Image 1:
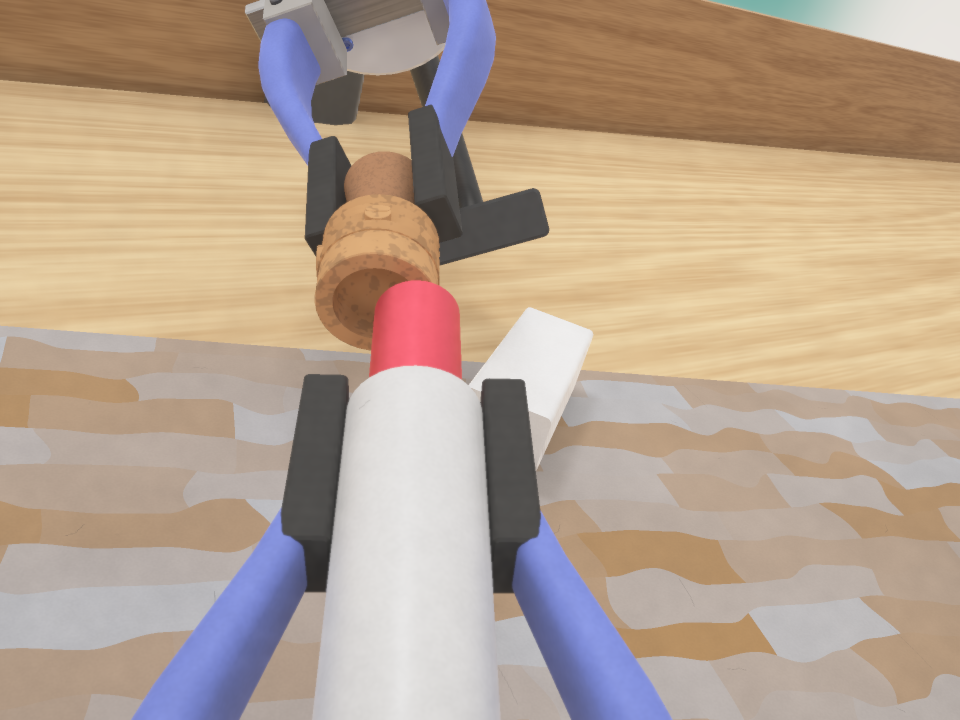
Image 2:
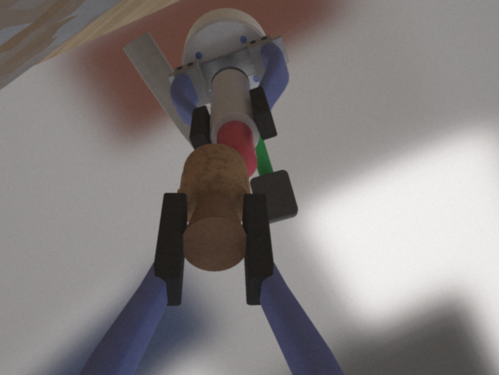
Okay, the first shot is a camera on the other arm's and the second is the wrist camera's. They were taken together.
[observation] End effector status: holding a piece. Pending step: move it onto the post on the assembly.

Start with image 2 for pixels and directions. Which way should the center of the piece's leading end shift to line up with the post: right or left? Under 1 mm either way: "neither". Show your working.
Leading end at [215, 172], post at [237, 165]
Gap along the axis ≈ 6.0 mm
Pushed straight on, it lands at [215, 165]
Its miss has a component of 21.9 px left
Scale that way ≈ 2.25 px/mm
Offset = 21.9 / 2.25 = 9.7 mm
Final answer: right

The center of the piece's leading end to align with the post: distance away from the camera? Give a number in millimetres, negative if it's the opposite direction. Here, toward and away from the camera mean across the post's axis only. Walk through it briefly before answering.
Leading end at [215, 172], post at [237, 165]
Gap along the axis ≈ 6.0 mm
Pushed straight on, it lands at [215, 165]
Its miss has a component of 0.8 px closer to the camera
Scale that way ≈ 2.0 px/mm
Offset = 0.8 / 2.0 = 0.4 mm
Final answer: 0.4

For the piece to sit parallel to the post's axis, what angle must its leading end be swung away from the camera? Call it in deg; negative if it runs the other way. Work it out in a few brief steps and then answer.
Leading end at [215, 172]
50 mm back along its center line: [214, 242]
If it were straight, that would be at [214, 242]
The difference has a component of 0.0 px farther from the camera
At about 2.39 px/mm, that's 0.0 / 2.39 = 0.0 mm
Its back end leans asin(0.0 / 50) = 0° that way
Final answer: 0

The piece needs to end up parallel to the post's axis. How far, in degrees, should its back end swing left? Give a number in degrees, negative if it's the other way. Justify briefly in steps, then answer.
Leading end at [215, 172]
50 mm back along its center line: [214, 242]
If it were straight, that would be at [214, 242]
The difference has a component of 0.0 px right
At about 2.98 px/mm, that's 0.0 / 2.98 = 0.0 mm
Its back end leans asin(0.0 / 50) = 0° that way
Final answer: 0

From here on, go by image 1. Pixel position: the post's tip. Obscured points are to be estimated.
[417, 309]

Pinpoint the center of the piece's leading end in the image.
[376, 304]

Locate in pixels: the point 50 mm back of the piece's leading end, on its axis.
[386, 192]

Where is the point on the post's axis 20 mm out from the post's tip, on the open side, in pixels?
[418, 258]

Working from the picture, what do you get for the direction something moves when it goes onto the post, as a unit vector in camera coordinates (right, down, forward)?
[0.04, 0.65, -0.76]

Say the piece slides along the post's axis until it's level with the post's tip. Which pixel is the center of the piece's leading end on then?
[375, 320]
